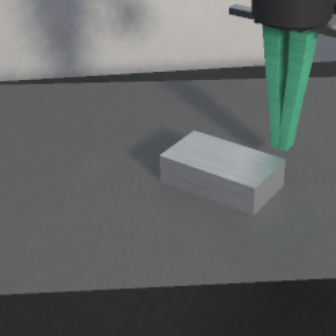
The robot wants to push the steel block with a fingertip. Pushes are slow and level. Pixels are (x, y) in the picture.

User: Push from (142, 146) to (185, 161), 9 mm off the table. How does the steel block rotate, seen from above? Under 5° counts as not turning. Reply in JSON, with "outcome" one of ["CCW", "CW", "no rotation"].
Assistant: {"outcome": "no rotation"}
